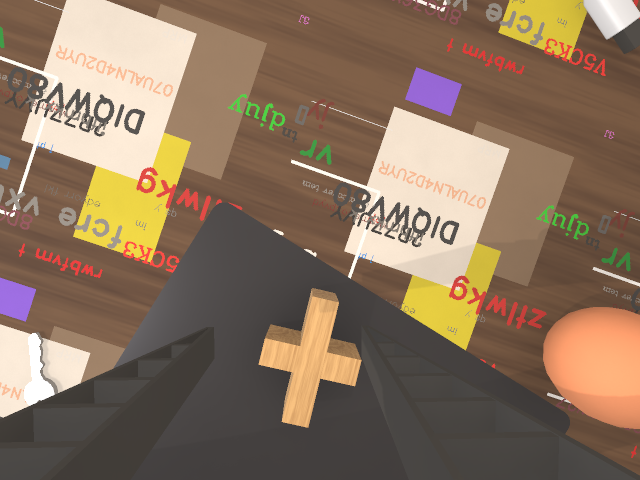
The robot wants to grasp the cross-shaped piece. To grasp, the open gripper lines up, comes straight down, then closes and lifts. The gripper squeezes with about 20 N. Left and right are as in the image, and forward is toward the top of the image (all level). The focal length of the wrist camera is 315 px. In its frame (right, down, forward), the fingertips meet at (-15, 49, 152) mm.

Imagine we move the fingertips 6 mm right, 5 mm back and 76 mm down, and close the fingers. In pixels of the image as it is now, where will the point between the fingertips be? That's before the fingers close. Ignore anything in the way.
(303, 312)

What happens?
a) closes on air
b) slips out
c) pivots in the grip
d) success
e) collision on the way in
d

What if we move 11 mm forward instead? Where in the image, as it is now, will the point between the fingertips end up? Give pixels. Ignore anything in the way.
(288, 319)

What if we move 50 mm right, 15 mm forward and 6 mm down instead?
(388, 306)
